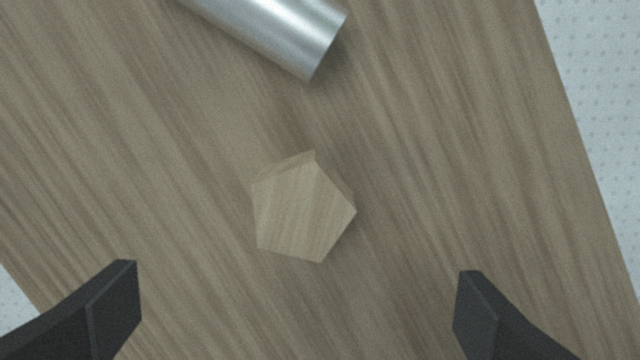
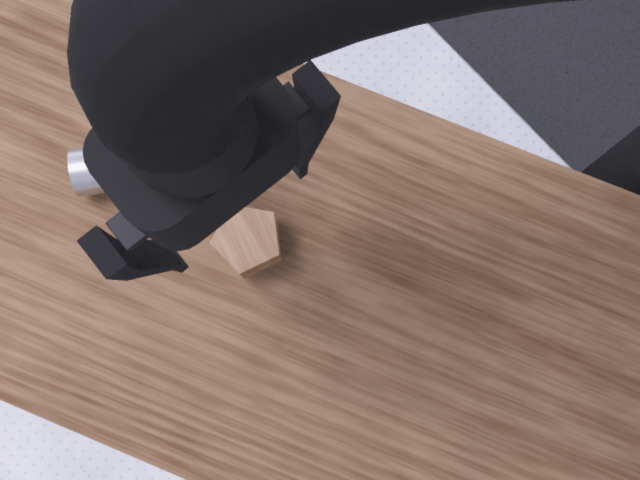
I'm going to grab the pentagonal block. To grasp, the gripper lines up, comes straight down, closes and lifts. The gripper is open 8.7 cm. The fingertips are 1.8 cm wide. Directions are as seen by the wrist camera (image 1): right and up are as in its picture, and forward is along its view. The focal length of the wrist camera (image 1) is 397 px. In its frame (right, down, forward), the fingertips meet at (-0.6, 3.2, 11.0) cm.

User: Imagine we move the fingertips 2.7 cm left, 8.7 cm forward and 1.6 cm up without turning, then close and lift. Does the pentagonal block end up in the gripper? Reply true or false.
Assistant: false
